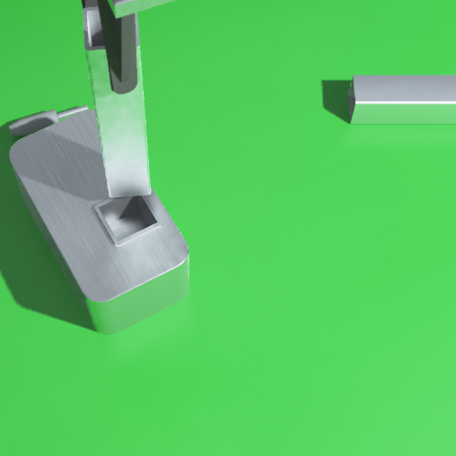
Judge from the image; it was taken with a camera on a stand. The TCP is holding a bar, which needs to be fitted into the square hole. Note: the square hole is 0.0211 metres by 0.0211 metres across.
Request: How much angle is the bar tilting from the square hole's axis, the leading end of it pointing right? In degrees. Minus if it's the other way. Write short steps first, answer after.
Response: Leading end at (128, 178)
50 mm back along its center line: (121, 117)
If it were straight, that would be at (120, 115)
The difference has a component of 0.8 px right
At about 2.36 px/mm, that's 0.8 / 2.36 = 0.3 mm
Its upper end leans asin(0.3 / 50) = 0° that way
So: 0
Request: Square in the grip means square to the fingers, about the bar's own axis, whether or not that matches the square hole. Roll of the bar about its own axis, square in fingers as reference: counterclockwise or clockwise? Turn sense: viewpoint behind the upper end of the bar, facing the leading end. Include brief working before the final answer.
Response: Across its leading end, its midline runs from (107, 179) to (149, 176)
Square in the fingers, that would run from (109, 184) to (148, 171)
So it's rolled about 16° clockwise
So: clockwise
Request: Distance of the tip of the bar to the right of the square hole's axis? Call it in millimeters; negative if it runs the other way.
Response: 2.9
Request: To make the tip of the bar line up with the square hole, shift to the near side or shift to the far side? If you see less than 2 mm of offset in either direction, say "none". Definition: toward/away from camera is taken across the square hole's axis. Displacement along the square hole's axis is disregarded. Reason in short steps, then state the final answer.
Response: Leading end at (128, 178), square hole at (127, 214)
Gap along the axis ≈ 10.3 mm
Pushed straight in, it lands at (130, 189)
Its miss has a component of 24.8 px to the far side
Scale that way ≈ 1.79 px/mm
Offset = 24.8 / 1.79 = 13.9 mm
So: near side
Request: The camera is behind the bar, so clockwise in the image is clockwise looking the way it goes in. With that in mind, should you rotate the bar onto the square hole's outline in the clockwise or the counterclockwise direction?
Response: Rotate it in the counterclockwise direction.
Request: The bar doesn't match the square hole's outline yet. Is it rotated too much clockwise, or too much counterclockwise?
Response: It's rotated too much clockwise.
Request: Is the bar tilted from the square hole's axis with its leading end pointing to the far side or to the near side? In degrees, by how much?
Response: far side, 1°
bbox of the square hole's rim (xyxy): [98, 189, 157, 241]
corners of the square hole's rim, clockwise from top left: (98, 207), (137, 189), (157, 222), (118, 241)
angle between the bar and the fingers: 0°
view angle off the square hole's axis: 30°
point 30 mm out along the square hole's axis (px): (123, 181)
